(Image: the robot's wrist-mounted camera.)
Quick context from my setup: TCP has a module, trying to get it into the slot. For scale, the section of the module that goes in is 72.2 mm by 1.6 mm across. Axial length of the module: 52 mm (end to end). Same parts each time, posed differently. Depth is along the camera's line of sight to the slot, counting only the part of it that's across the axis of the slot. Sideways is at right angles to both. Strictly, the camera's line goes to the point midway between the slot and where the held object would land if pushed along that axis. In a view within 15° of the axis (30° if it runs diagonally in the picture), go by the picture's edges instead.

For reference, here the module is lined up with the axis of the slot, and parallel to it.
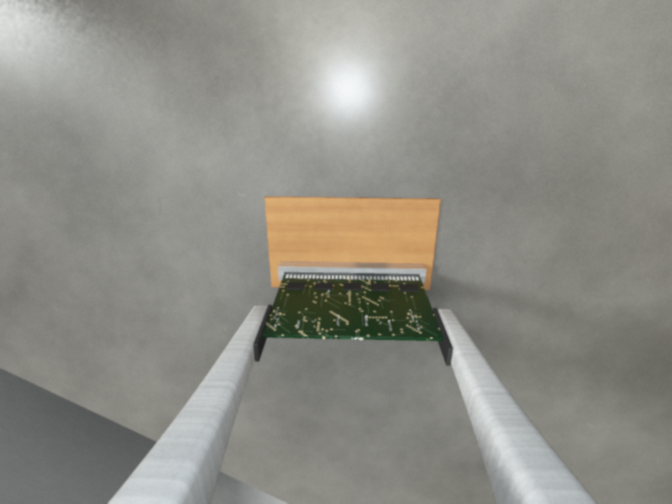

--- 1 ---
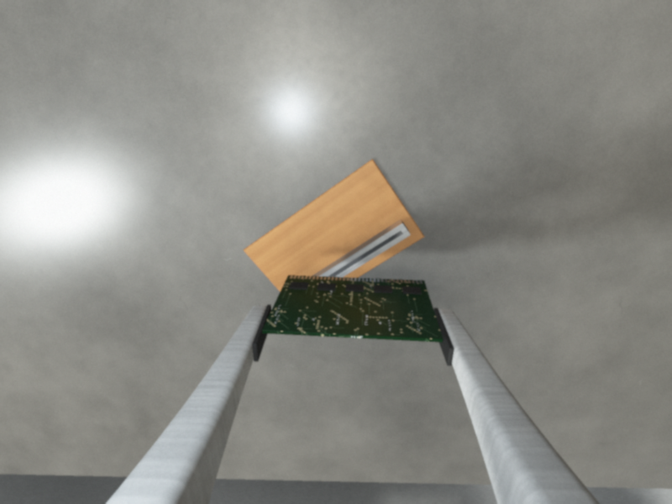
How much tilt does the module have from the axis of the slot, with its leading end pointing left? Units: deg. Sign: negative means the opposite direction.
-3
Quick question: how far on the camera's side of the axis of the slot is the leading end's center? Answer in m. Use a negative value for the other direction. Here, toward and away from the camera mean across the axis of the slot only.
-0.0004
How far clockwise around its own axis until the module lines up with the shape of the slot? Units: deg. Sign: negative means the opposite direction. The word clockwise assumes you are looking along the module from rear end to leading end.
-36
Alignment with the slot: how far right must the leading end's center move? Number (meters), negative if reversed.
-0.0046
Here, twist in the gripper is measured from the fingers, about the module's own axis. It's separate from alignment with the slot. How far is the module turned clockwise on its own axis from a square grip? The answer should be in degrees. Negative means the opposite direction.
0
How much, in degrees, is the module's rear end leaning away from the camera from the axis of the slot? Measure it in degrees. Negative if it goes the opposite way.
-2
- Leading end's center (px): [355, 278]

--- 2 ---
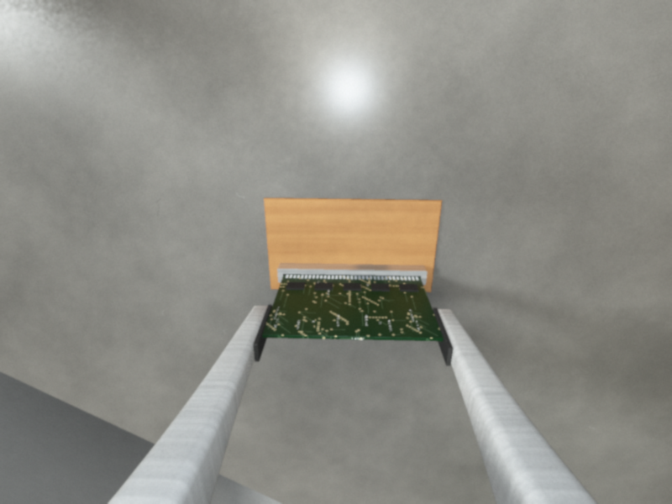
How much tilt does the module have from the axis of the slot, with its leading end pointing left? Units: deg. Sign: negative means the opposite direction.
0
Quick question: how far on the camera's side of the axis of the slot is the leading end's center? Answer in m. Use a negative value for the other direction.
0.0001
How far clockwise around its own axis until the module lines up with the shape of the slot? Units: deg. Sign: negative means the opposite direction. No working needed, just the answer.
0
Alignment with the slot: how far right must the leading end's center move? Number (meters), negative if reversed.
0.0001
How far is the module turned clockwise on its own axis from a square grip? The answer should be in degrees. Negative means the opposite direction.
0
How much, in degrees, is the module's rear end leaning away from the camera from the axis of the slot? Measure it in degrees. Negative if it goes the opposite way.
0
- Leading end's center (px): [351, 276]

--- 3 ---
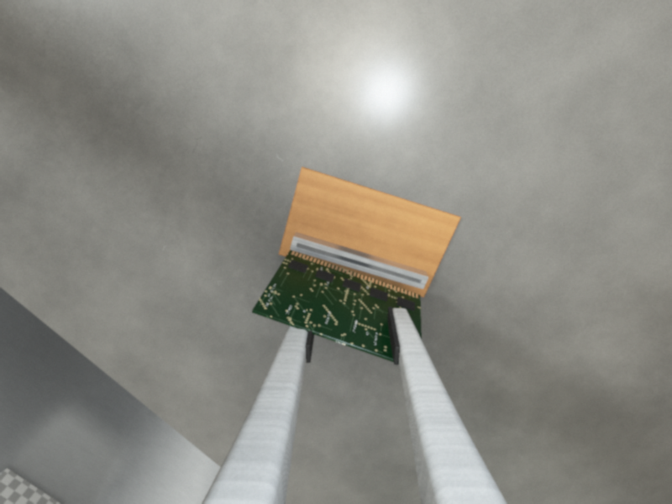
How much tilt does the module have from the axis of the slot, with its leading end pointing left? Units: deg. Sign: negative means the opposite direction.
-8
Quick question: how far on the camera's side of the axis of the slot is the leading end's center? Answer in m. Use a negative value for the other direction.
0.0004
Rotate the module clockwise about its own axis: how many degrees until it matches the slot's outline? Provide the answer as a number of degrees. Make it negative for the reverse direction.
0
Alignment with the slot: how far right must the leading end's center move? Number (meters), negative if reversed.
0.0027
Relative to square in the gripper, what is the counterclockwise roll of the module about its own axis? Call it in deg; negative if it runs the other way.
-16
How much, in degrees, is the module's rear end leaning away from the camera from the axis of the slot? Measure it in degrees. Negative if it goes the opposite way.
5
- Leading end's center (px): [354, 273]

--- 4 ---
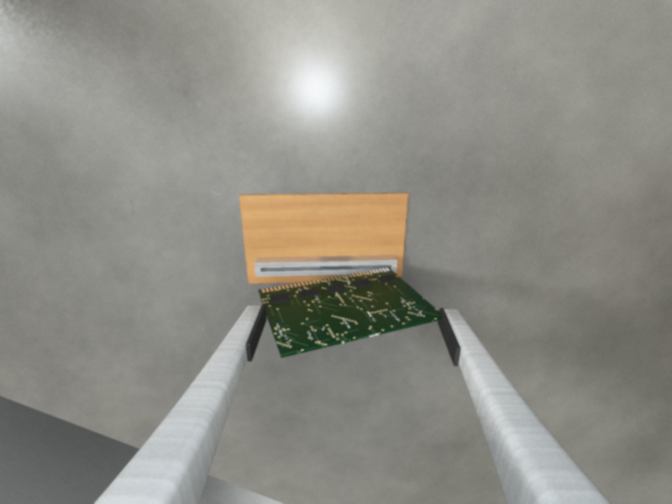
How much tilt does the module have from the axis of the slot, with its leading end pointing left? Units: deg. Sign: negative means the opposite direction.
17
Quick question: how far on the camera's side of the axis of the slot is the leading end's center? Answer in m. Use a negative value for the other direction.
0.0000
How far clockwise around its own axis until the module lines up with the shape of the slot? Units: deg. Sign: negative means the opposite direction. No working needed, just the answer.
0
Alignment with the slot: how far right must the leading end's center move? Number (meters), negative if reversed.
0.0000
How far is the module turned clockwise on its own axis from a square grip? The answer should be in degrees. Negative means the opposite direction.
0
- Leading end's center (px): [327, 278]

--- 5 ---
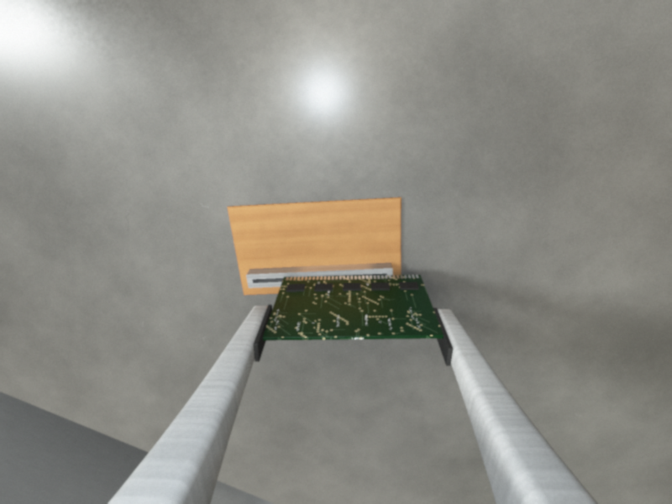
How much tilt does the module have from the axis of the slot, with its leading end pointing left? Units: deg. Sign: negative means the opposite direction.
0
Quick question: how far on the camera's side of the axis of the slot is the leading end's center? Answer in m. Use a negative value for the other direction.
0.0035
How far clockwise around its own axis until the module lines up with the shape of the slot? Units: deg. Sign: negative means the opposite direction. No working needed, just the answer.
-2
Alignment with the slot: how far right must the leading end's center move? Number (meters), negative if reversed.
-0.0172
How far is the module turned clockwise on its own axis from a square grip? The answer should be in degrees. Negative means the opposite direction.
-2
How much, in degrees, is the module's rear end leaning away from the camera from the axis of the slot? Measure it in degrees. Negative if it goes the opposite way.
0
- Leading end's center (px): [351, 276]

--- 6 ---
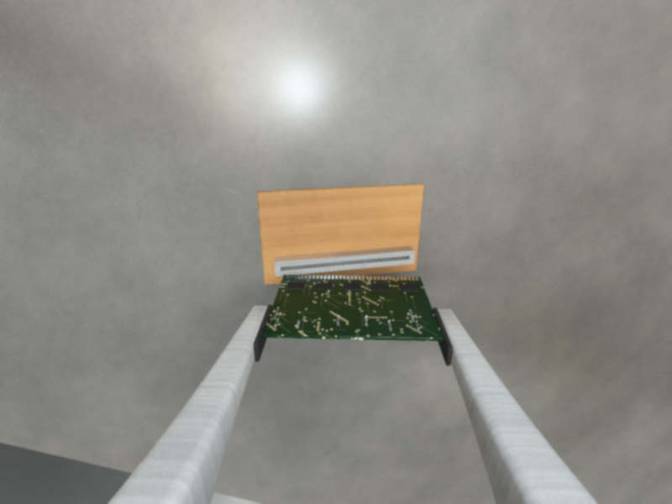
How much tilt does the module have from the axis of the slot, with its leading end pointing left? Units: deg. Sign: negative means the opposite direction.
-12
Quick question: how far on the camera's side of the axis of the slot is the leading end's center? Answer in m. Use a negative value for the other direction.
-0.0032
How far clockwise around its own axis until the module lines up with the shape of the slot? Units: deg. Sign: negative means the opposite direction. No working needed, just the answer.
0
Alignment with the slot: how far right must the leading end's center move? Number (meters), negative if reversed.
0.0015
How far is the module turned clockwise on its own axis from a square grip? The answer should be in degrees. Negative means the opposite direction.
0
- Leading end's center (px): [351, 276]

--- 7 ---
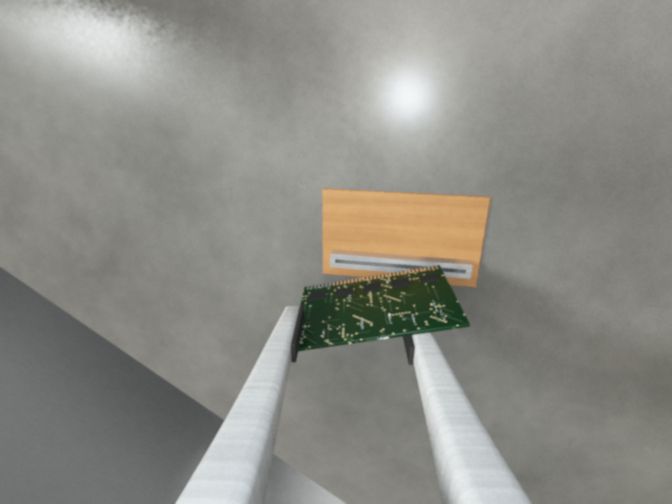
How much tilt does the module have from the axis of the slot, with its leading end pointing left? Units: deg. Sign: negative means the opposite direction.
9
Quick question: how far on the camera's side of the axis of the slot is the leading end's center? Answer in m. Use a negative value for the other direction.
-0.0016
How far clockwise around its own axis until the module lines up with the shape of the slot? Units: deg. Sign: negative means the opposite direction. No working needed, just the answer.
12
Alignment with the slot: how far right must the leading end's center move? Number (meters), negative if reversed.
0.0138
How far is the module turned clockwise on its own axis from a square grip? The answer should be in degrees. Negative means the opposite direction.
-12
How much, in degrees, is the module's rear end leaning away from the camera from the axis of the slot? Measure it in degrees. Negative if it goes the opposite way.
1
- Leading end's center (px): [370, 277]
